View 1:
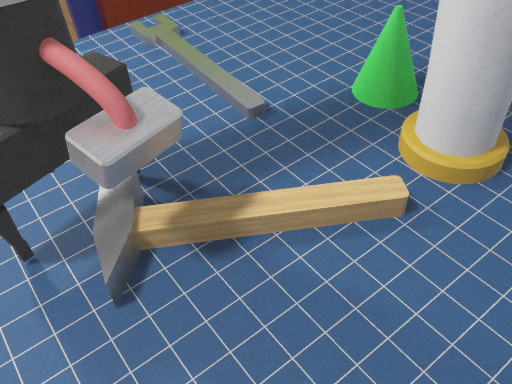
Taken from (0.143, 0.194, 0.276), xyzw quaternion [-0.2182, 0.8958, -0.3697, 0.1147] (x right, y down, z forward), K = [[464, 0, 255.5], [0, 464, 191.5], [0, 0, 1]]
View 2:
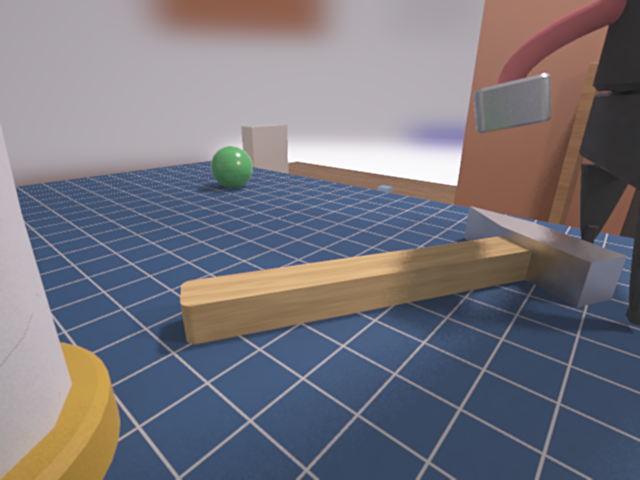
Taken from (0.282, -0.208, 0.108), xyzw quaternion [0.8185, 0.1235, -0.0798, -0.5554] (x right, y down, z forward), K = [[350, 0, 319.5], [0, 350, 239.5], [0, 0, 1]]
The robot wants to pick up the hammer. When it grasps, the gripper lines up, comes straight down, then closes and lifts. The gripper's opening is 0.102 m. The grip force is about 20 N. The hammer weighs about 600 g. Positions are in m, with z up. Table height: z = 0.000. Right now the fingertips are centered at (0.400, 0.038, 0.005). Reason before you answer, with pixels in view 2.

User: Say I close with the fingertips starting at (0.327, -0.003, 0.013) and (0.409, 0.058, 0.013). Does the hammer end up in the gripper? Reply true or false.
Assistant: Open fingertips: (495, 276) and (613, 254)
Their height above the table: 0.013 m
Way in: clear.
The fingers overlap it by 0.015 m from their tips.
Width at the pads: 0.027 m
Once gripped, the pads press on it head-on.
Weight: about 600 g
Center of mass: (518, 254), 0.022 m horizontally from the middle of where it's gripped
The pads can hold that.
Answer: true
